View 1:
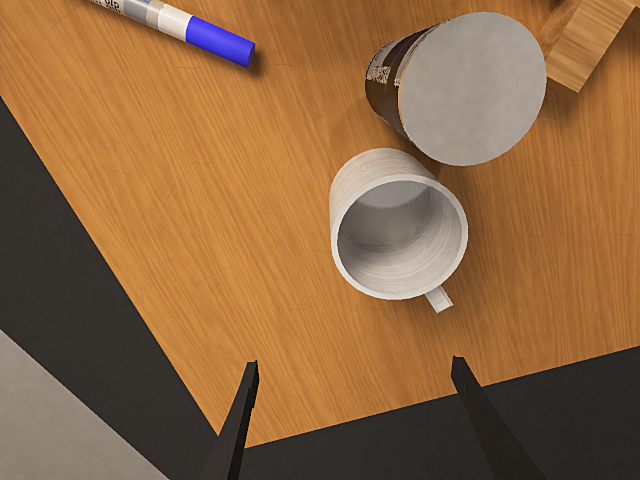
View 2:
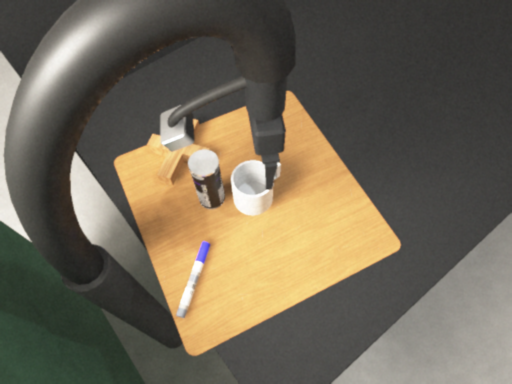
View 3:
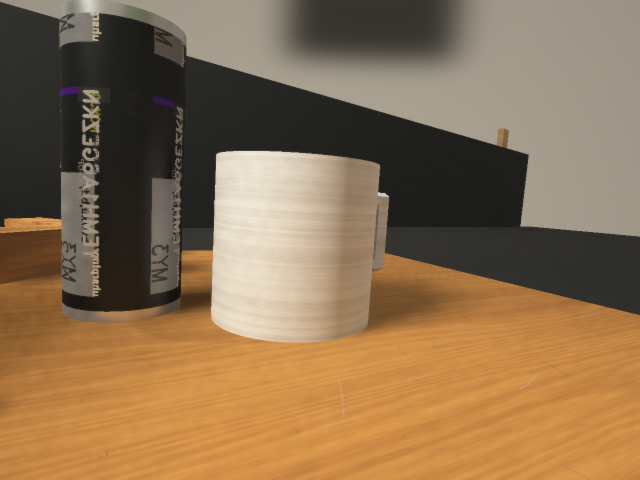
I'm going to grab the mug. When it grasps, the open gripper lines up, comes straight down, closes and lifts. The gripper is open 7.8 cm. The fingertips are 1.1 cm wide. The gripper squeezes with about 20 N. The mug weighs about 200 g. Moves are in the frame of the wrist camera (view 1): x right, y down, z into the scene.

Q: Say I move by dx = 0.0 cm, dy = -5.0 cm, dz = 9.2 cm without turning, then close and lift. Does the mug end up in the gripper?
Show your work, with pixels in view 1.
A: Open fingertips: (280, 244) and (403, 240)
Their height above the table: 5.8 cm
Way in: clear.
The fingers overlap it by 2.0 cm from their tips.
Width at the pads: 0.5 cm
Once gripped, the pads press on it head-on.
Weight: about 200 g
Center of mass: (391, 221), 4.0 cm horizontally from the middle of where it's gripped
The pads can hold that.
Answer: Yes

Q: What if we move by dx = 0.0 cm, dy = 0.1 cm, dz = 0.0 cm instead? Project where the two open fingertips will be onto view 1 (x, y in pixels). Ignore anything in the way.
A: (258, 373) and (451, 369)

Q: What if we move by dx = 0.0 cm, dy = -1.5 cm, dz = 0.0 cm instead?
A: (258, 332) and (451, 328)

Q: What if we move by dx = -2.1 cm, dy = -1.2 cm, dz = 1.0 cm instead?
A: (214, 333) and (395, 329)

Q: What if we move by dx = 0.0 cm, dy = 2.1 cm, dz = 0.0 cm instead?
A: (258, 420) and (451, 416)
